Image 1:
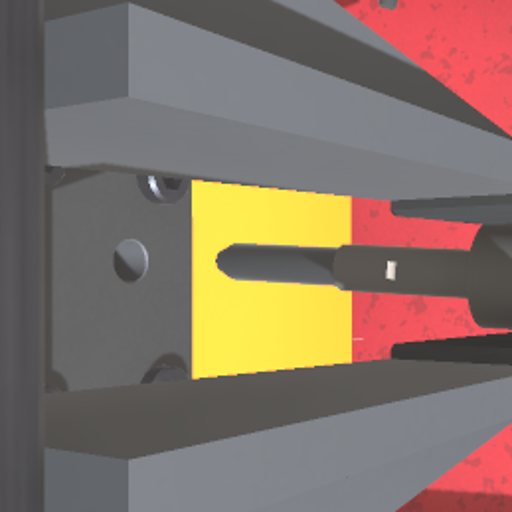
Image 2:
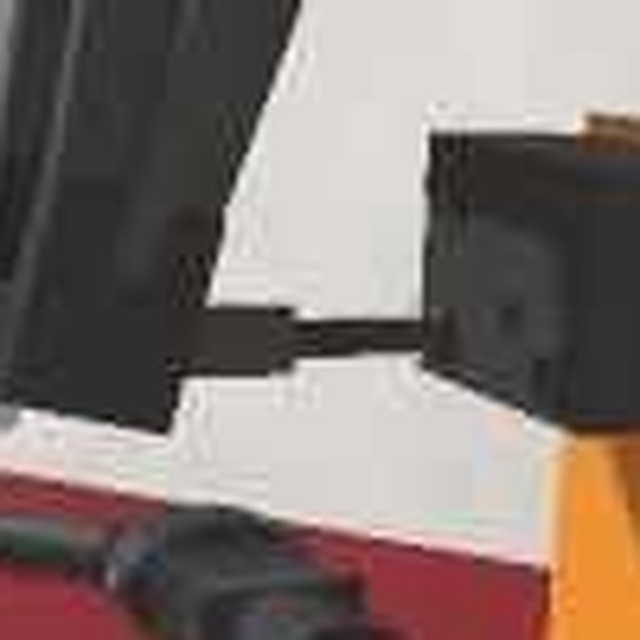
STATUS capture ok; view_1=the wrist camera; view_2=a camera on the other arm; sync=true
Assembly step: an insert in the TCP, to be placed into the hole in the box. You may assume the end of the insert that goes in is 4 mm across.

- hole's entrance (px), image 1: (131, 261)
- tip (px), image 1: (223, 260)
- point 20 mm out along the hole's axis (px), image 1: (297, 260)
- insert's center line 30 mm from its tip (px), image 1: (487, 275)
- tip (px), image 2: (424, 335)
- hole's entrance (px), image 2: (511, 321)
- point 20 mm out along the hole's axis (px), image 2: (343, 327)
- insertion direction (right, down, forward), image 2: [0.84, -0.08, 0.54]
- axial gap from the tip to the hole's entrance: 10.5 mm
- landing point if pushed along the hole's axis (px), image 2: (510, 331)
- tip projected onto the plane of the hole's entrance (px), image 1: (139, 261)

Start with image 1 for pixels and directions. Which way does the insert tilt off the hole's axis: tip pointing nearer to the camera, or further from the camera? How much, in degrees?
0°

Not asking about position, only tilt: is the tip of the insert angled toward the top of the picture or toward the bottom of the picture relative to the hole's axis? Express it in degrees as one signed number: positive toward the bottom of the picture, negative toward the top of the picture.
-3

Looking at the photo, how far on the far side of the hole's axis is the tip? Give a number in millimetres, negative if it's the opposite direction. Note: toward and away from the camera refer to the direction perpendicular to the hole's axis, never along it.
1.1

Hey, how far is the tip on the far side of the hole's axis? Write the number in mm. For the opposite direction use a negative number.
1.1

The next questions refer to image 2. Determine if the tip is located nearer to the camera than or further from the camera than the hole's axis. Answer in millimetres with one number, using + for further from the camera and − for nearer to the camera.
0.2

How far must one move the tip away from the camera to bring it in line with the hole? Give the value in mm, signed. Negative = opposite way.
-0.2
